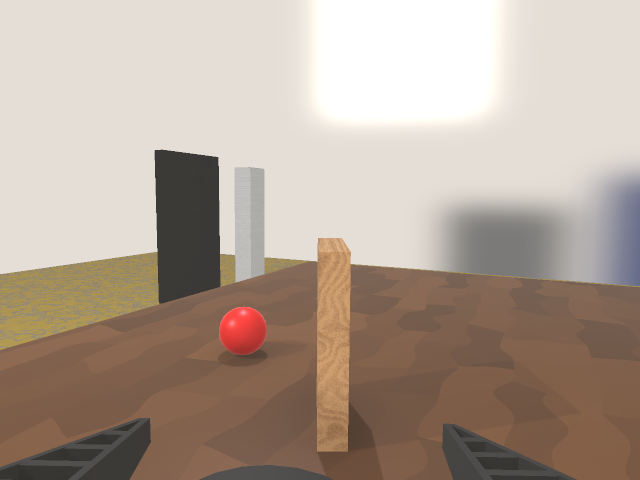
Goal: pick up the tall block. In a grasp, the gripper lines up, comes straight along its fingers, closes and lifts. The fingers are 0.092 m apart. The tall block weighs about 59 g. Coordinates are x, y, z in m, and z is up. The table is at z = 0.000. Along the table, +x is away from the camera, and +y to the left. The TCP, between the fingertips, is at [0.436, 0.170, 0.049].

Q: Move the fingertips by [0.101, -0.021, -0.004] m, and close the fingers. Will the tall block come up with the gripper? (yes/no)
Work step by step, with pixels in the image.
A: Open fingertips: [259, 340] and [429, 342]
Their height above the table: 0.044 m
Way in: clear.
The fingers overlap it by 0.031 m from their tips.
Width at the pads: 0.016 m
Once gripped, the pads press on it head-on.
Weight: about 59 g
Center of mass: [331, 332]
The pads can hold that.
Answer: yes

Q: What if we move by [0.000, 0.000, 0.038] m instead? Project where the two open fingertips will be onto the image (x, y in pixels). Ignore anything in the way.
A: [146, 312] and [446, 316]

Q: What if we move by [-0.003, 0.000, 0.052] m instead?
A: [141, 270] and [451, 274]

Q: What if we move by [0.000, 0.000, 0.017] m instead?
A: [148, 377] and [444, 381]

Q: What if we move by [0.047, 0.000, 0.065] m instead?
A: [189, 218] and [416, 220]

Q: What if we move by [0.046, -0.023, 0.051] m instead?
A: [245, 253] and [471, 256]

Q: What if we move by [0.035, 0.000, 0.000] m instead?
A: [184, 383] and [417, 387]

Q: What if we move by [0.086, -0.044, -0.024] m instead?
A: [301, 387] and [480, 390]

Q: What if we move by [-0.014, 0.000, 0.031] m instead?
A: [127, 352] and [461, 357]
